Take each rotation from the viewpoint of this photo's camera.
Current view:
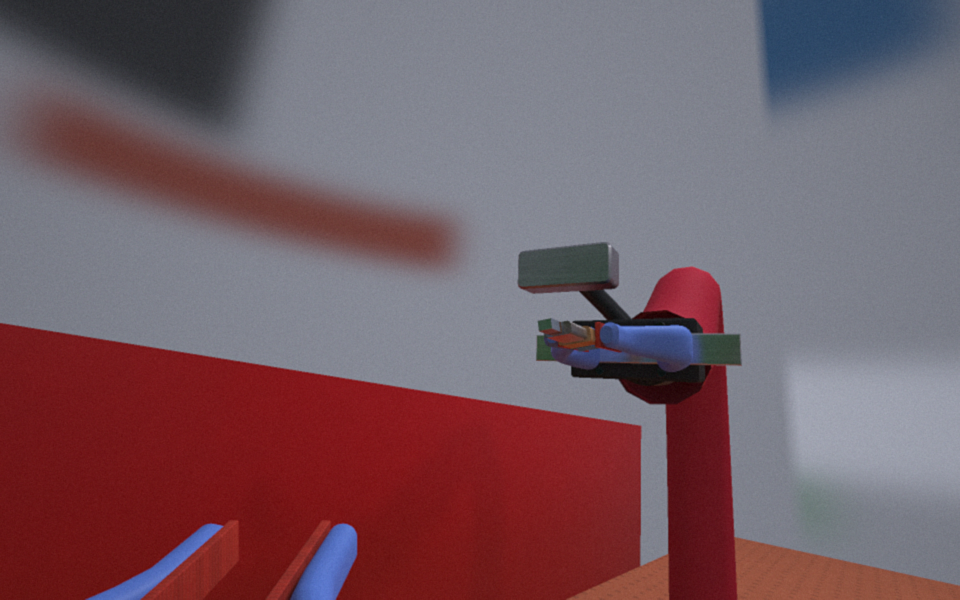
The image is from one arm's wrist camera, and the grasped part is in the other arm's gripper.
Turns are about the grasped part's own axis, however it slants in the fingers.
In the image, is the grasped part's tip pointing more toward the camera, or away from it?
Toward
